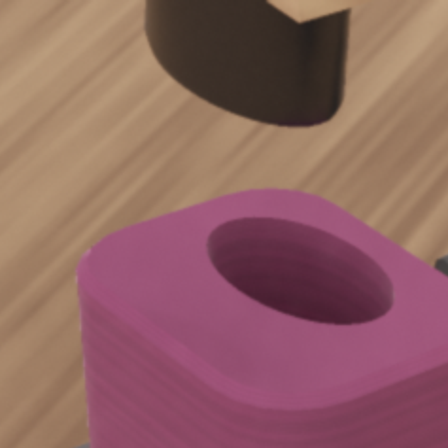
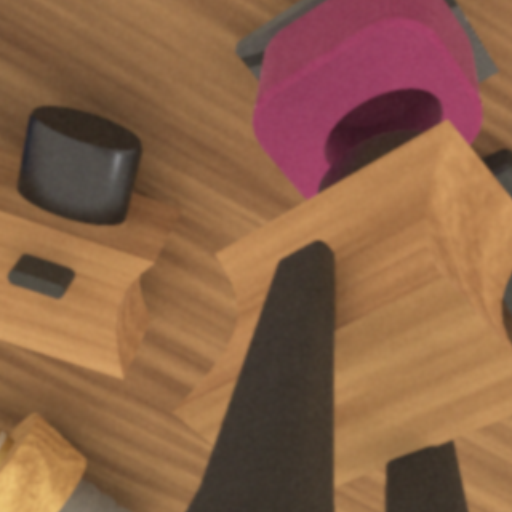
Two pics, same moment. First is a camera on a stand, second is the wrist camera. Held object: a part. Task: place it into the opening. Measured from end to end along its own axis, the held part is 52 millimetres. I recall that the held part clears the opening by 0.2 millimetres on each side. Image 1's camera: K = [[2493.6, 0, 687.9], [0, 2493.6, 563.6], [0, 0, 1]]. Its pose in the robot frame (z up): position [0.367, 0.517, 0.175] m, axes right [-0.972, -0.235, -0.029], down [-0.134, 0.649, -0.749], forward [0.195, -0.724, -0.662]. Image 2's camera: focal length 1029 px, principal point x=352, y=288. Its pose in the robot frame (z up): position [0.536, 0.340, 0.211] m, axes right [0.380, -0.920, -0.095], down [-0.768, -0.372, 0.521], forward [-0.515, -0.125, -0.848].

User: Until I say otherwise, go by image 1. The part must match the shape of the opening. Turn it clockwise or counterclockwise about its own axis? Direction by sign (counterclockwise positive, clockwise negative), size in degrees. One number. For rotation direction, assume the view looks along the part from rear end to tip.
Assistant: -3
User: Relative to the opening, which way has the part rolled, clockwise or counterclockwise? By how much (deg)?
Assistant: Counterclockwise, 3°
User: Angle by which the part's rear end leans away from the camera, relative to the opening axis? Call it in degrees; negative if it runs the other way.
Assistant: -4
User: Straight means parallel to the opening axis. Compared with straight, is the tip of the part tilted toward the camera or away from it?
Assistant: The tip is tilted 4° away from the camera.
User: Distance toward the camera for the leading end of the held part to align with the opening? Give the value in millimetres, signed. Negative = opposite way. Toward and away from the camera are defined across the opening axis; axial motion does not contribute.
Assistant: -1
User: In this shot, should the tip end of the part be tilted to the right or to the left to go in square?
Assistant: It should be tilted to the right.
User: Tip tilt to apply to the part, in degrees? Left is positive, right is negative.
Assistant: -4°
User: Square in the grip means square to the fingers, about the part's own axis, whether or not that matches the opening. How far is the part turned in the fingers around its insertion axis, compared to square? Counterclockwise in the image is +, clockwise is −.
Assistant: 3°
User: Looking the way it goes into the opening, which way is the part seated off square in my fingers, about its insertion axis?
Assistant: Counterclockwise
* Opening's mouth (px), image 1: x=299, y=269
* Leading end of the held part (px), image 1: x=243, y=70
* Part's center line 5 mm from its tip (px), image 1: x=245, y=24
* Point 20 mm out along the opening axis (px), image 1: x=296, y=91
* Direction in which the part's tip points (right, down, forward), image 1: [-0.16, 0.77, 0.62]
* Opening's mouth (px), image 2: x=382, y=132
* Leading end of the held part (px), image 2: x=380, y=172
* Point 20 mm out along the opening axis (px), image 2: x=383, y=189
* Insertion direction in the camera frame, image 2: [0.02, -0.62, 0.79]
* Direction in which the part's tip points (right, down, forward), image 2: [0.08, -0.67, 0.73]
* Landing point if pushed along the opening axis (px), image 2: x=379, y=109
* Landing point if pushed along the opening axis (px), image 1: x=250, y=272
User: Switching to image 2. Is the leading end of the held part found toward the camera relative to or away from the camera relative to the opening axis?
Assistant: Toward
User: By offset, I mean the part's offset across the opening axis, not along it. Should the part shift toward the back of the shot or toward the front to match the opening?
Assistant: Toward the back
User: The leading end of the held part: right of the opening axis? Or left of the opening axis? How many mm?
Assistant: 0 mm
